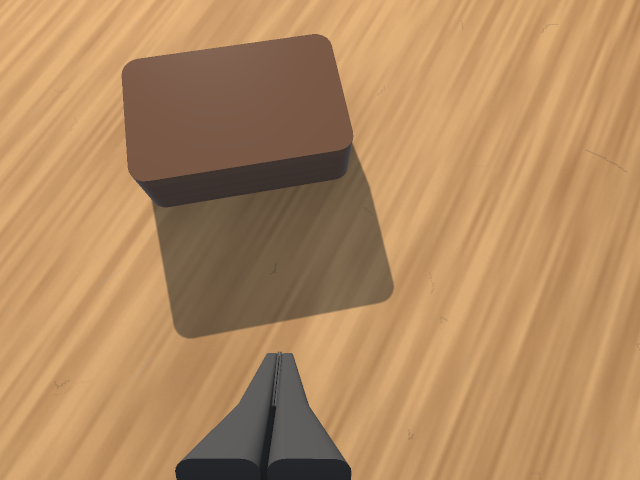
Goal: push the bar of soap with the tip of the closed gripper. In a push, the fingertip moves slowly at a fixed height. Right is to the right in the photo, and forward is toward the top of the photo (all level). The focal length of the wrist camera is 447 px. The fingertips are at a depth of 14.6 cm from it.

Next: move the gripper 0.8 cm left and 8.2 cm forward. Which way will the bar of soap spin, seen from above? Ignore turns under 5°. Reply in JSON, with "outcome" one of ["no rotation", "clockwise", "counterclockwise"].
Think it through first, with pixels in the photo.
The push goes from (280, 368) to (265, 146).
In the photo, it goes mostly up.
The center of mass is at (240, 121).
The push's line passes right of the center of mass.
Pushing up, right of the center of mass, turns it counterclockwise.
Answer: {"outcome": "counterclockwise"}
